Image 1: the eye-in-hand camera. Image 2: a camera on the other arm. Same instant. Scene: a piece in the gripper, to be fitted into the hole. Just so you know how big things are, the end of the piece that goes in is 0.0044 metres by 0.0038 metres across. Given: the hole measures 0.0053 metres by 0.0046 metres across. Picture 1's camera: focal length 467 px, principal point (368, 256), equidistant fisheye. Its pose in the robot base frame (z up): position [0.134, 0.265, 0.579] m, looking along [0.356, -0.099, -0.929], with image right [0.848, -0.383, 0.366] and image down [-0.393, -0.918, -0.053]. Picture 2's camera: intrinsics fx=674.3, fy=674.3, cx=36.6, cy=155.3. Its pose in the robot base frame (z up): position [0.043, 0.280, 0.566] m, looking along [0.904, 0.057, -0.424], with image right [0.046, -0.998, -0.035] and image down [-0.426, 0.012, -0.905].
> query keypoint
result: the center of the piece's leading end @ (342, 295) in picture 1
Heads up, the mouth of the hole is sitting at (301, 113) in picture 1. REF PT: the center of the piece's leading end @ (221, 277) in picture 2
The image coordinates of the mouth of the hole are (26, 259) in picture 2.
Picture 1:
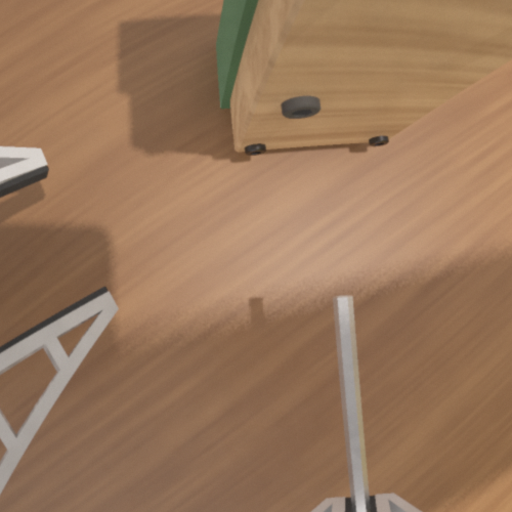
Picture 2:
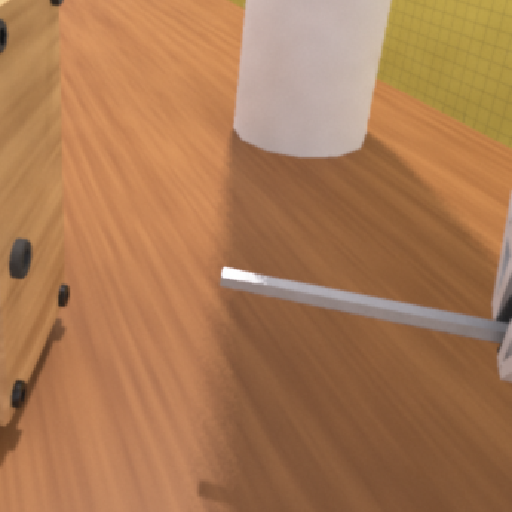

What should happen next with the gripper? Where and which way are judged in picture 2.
Swing the piece's rear end 3° toward the top of the picture and 3° further from the camera, pivoting on its tip. Turn it 19° clockwise, as seen from its rear end. Move the piece 2.5 mm toward the bottom of the picture and 2.1 mm nearer to the camera. Then push it straight in.
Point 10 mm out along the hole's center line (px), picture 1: (307, 154)
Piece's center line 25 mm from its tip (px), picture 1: (351, 404)
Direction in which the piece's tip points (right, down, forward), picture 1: [-0.08, -1.00, 0.01]
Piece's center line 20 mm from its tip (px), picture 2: (323, 297)
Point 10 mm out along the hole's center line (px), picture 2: (69, 266)
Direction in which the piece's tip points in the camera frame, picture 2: [-0.93, -0.14, 0.35]
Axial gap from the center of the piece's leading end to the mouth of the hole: 42.4 mm
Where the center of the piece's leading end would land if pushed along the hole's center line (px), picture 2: (30, 249)
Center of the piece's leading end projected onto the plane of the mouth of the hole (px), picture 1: (315, 111)
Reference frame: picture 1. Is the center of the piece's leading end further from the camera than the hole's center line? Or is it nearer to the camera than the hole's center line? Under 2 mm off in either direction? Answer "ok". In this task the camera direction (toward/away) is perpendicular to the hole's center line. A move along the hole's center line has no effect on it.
ok
